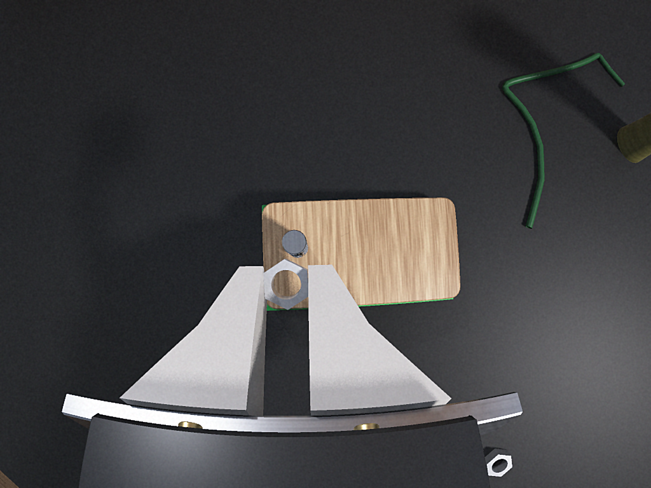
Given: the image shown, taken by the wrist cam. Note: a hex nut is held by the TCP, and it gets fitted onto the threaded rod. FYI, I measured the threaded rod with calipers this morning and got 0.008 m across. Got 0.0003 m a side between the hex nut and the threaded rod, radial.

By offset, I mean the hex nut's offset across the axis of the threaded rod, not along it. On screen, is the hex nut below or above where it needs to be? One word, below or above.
below
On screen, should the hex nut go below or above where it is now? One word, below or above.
above
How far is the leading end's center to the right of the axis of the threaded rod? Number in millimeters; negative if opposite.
-1.9
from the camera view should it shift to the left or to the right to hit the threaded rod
to the right
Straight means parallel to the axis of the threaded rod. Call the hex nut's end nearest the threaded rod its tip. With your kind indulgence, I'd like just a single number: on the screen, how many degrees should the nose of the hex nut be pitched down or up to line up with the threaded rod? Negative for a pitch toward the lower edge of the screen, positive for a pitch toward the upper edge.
-4°
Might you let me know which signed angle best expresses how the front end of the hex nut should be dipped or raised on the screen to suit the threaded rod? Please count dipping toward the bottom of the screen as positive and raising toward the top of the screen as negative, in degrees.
+4°
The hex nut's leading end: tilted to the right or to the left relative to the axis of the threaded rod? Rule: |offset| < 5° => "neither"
neither
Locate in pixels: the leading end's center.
(287, 282)
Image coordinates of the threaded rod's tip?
(294, 241)
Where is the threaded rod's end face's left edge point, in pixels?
(281, 241)
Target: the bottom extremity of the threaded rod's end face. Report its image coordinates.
(294, 254)
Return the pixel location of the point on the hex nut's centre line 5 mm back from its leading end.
(286, 284)
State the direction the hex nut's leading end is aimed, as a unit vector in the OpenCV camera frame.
[-0.03, 0.00, 1.00]
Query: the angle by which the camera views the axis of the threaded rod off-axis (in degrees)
6
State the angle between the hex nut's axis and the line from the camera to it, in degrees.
7
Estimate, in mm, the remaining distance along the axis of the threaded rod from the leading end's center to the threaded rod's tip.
Unclear from nearly end-on: roughly 0 to 10 mm. A look from the side would settle it.
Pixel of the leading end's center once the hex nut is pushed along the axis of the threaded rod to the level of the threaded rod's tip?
(287, 282)
